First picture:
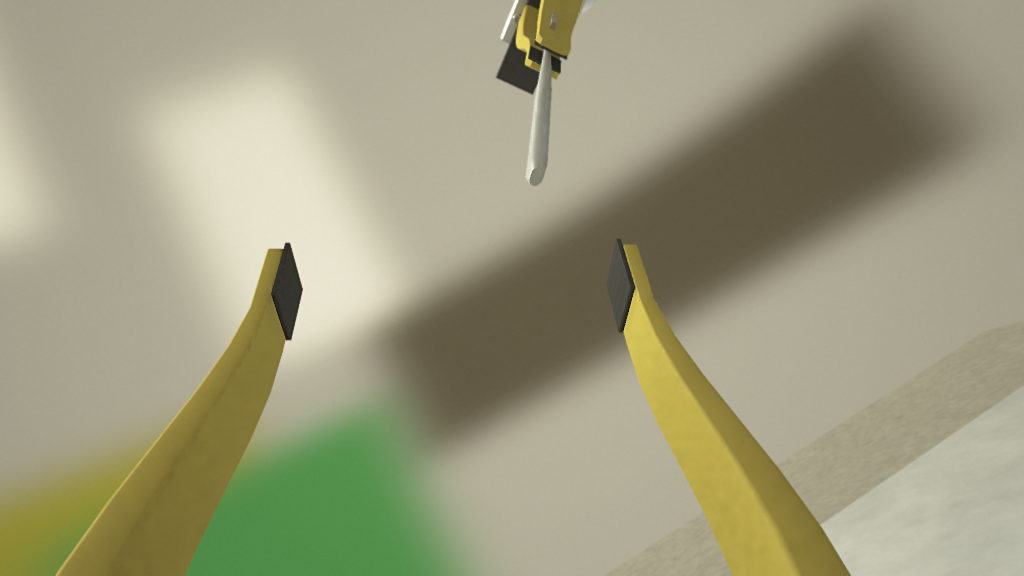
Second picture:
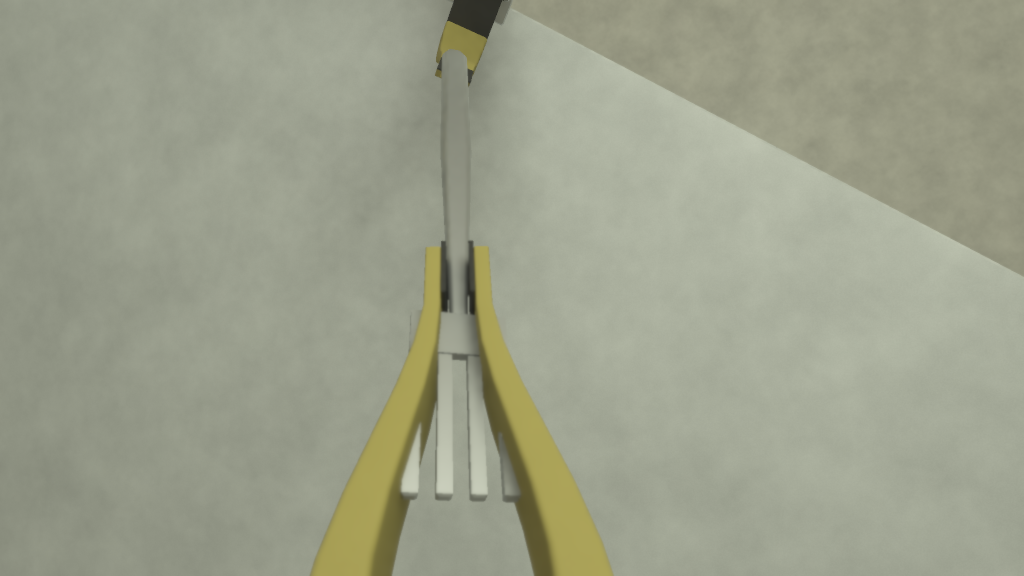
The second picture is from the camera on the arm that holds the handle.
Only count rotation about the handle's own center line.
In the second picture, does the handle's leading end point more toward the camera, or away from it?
Away
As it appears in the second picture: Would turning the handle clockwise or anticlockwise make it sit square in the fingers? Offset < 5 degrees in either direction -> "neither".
Anticlockwise
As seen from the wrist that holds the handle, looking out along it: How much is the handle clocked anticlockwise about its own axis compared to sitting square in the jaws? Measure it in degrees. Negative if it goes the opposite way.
-9
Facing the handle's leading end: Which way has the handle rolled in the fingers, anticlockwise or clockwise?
Anticlockwise
